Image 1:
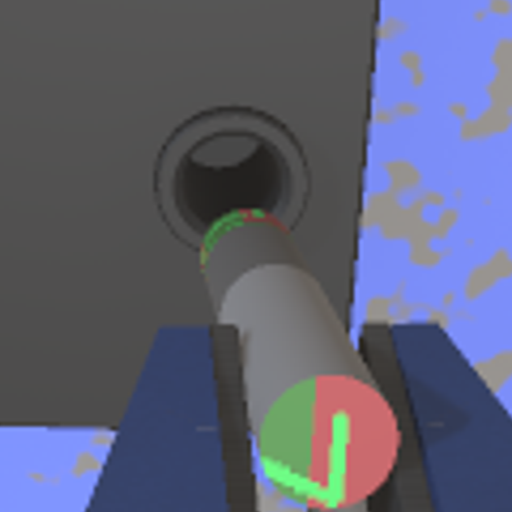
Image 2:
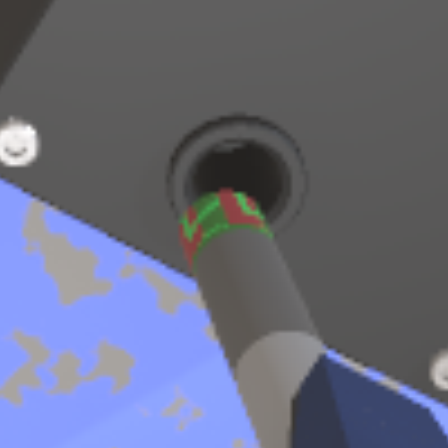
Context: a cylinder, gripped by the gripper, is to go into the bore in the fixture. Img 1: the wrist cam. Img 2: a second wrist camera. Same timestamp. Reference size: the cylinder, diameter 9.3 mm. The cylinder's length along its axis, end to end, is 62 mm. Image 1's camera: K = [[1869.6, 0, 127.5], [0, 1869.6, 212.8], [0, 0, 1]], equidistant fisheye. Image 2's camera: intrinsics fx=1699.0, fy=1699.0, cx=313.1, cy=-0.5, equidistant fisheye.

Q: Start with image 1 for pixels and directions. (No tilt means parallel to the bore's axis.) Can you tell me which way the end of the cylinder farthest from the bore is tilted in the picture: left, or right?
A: Right
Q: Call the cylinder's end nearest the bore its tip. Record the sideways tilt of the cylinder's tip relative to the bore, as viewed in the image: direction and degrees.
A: Left, 2°
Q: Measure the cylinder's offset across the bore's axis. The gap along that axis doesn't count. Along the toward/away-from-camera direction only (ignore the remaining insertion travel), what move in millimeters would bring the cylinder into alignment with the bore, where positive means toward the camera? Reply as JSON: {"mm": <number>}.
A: {"mm": 3.1}
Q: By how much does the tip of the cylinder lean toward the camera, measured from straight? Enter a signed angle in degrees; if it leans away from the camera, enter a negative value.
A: -9°
